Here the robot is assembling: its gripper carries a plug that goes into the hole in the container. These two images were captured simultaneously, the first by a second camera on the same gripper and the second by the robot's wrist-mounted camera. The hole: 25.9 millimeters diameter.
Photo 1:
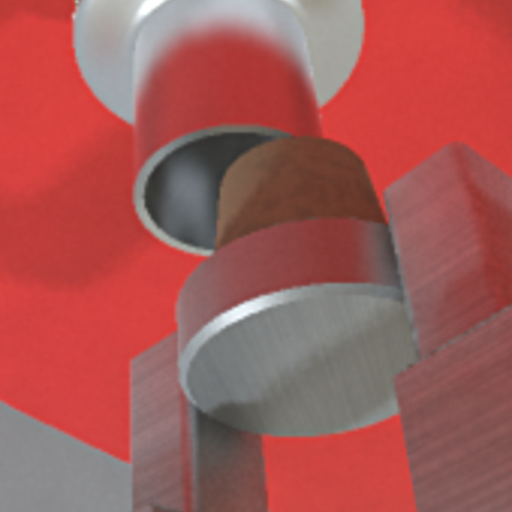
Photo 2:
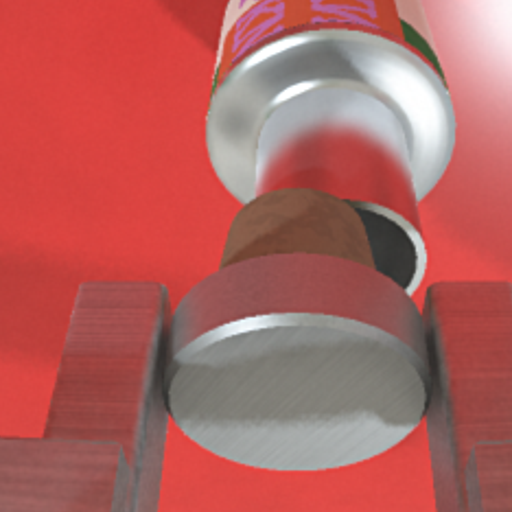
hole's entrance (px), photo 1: (233, 195)
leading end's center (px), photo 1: (294, 189)
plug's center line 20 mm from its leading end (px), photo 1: (310, 300)
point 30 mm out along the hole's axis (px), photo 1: (248, 370)
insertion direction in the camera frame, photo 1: [-0.03, -0.61, 0.79]
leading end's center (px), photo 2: (297, 241)
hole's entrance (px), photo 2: (338, 266)
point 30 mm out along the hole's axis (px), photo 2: (346, 422)
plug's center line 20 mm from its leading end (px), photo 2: (297, 340)
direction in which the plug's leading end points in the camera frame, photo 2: [0.00, -0.72, 0.69]
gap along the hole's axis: 0.1 mm
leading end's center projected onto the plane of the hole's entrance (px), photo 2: (297, 240)
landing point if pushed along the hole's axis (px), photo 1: (294, 188)
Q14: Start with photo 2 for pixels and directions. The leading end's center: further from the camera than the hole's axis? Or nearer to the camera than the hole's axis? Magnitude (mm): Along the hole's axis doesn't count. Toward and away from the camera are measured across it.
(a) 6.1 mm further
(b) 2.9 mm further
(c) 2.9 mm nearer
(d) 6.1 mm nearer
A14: d
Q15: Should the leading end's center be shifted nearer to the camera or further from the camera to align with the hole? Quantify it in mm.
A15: 6.1 mm further
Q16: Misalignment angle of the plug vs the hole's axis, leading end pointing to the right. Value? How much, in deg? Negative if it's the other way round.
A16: 0
